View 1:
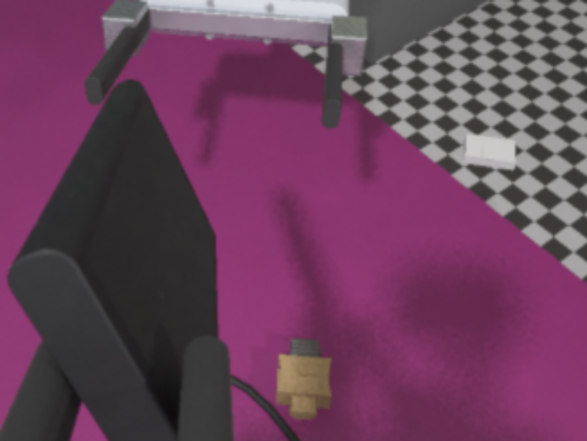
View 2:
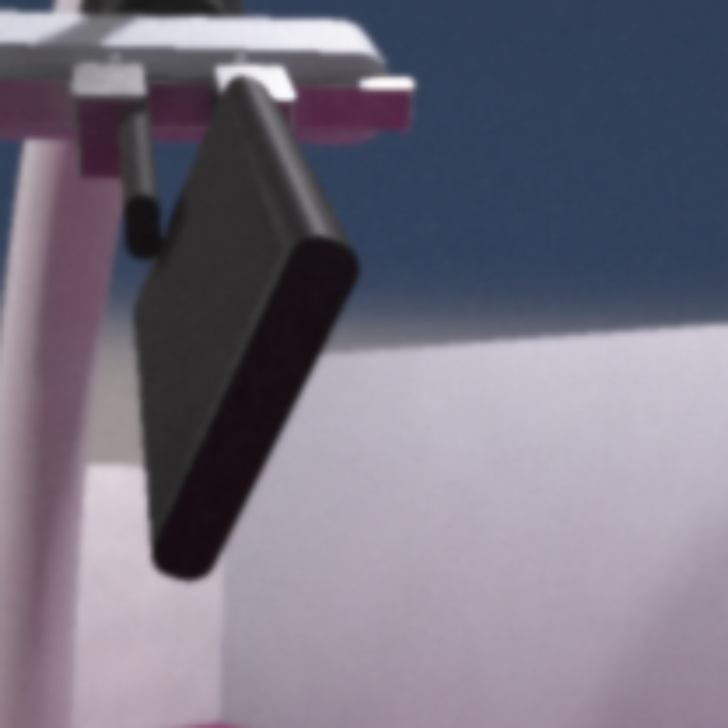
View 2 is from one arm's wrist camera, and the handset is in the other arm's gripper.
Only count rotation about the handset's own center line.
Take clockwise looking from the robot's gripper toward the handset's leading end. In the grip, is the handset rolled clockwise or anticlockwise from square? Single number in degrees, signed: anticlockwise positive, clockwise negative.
+24

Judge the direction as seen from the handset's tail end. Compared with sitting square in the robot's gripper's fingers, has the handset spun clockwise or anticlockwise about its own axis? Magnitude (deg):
anticlockwise, 24 degrees

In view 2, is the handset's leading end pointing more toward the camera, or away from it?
toward

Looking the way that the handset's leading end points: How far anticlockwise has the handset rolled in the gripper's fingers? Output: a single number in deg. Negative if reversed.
+24
